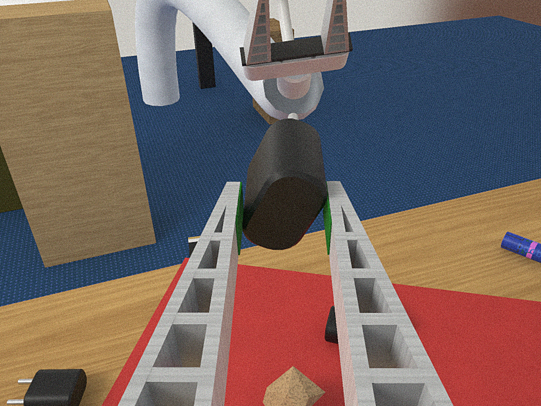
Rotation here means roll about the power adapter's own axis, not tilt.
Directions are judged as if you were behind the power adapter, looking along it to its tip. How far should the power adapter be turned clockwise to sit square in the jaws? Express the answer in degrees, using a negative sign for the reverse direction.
-26.0
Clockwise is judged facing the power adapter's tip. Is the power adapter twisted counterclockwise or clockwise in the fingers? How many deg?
counterclockwise, 26.0°
